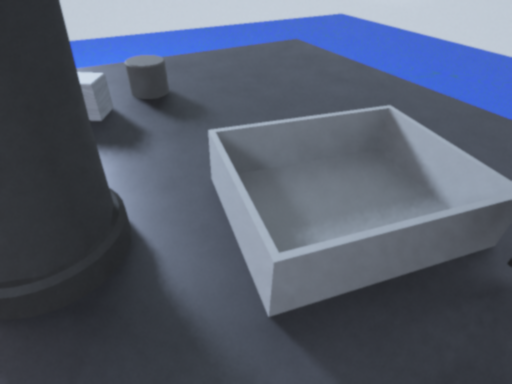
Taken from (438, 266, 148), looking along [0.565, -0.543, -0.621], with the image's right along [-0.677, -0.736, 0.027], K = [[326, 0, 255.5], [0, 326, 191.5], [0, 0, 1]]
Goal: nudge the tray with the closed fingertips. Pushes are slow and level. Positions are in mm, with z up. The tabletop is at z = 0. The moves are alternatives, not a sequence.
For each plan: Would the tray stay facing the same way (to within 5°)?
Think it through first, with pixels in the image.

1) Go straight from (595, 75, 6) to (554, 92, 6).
Center of mass: (342, 193)
Path: (291, 145) to (315, 173)
Looking along the push, its line passes 1 mm right of the center of mass.
That leaves almost no lever to turn it.
Answer: Yes

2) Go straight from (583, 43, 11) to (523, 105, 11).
Center of mass: (342, 193)
Path: (326, 134) to (340, 195)
Looking along the push, its line passes 1 mm right of the center of mass.
That leaves almost no lever to turn it.
Answer: Yes

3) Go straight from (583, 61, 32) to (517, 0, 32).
Center of mass: (342, 193)
Path: (316, 117) to (429, 124)
Looking along the push, its line passes 74 mm left of the center of mass.
Pushing on the left turns it clockwise.
Answer: No

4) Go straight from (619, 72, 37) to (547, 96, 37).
Center of mass: (342, 193)
Path: (276, 102) to (325, 144)
The line of the push goes through the center of mass.
That leaves almost no lever to turn it.
Answer: Yes

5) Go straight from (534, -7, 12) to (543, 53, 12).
Center of mass: (342, 193)
Path: (405, 136) to (358, 156)
Looking along the push, its line passes 28 mm right of the center of mass.
Pushing on the right turns it counterclockwise.
Answer: No

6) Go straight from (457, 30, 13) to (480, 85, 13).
Center of mass: (342, 193)
Path: (485, 194) to (415, 212)
Looking along the push, its line passes 30 mm left of the center of mass.
Pushing on the left turns it clockwise.
Answer: No
